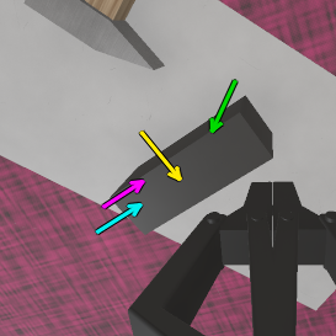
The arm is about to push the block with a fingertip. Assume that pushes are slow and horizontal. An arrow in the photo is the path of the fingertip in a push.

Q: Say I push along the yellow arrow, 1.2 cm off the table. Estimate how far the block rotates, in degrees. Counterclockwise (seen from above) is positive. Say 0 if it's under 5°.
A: 38
